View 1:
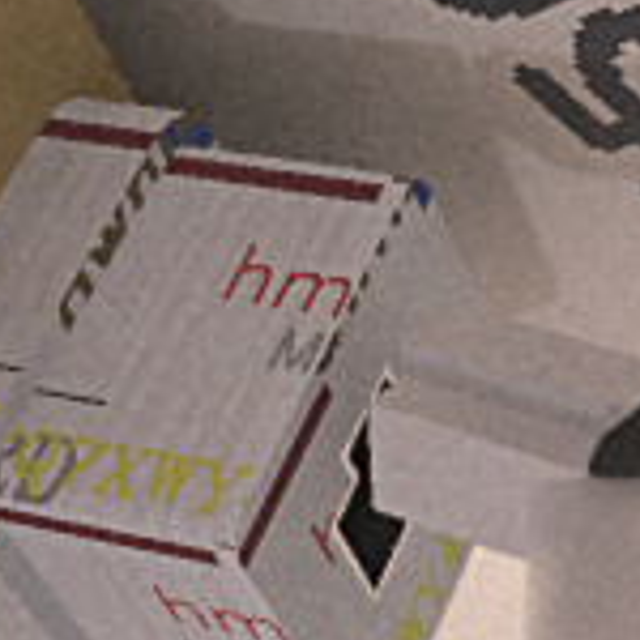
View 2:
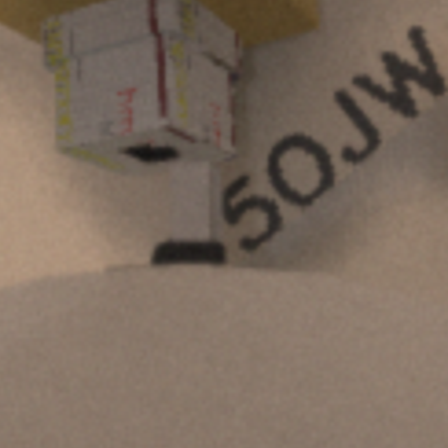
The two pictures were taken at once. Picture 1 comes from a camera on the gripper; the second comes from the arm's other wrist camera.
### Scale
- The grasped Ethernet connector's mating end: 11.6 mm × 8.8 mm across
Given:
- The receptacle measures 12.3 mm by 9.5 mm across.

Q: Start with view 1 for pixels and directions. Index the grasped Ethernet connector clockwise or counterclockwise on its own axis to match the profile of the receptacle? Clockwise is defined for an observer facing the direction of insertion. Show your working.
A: Across its tip, its midline runs from (429, 338) to (436, 477)
Matched to the receptacle, that would run from (406, 362) to (458, 453)
So it's rolled about 28° clockwise
=> counterclockwise
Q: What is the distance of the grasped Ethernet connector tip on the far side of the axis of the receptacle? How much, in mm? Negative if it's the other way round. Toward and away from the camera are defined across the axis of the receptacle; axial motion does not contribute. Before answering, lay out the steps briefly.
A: View 1: tip at (433, 408), receptacle at (396, 471)
View 2: tip at (189, 174), receptacle at (149, 153)
Let g be the gap along the axis, d the offset away from view 1's camera, and s the offset downward in view 1
s ≈ -3.8 mm
In view 1 it looks 1.3 mm out along the axis: 0.89 g + 0.46 d + 0.01 s = 1.3
In view 2 it looks 7.2 mm across the axis (right is positive): -0.51 d - 0.86 s = 7.2
Solving: g = 5.5 mm, d = -7.7 mm
=> -7.7
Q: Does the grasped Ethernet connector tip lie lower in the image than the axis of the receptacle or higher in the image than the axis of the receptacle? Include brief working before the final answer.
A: Tip at (433, 408), receptacle at (396, 471)
Gap along the axis ≈ 5.4 mm
Pushed straight in, it lands at (347, 393)
Its miss has a component of 67.3 px toward the top of the picture
Scale that way ≈ 17.63 px/mm
Offset = 67.3 / 17.63 = 3.8 mm
=> higher
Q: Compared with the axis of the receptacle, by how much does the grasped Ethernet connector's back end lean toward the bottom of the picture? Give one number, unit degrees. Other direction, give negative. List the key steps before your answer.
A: Tip at (433, 408)
10 mm back along its center line: (582, 457)
If it were straight, that would be at (596, 437)
The difference has a component of 22.0 px toward the bottom of the picture
At about 18.78 px/mm, that's 22.0 / 18.78 = 1.2 mm
Its back end leans asin(1.2 / 10) = 7° that way, so its tip points toward the top of the picture
=> 7
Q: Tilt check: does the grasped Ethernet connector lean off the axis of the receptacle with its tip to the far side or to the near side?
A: far side
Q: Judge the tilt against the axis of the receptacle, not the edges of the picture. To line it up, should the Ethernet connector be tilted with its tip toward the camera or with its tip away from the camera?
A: Tilt it 6° with its tip toward the camera.
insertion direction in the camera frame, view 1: [-0.92, -0.11, 0.38]
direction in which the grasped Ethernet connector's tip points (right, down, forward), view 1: [-0.85, -0.21, 0.49]
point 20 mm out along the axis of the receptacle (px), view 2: (153, 260)
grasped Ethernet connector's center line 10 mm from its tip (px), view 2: (190, 226)
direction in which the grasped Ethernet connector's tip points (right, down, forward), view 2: [-0.01, -0.95, 0.31]
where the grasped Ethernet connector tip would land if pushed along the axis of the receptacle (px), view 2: (188, 145)
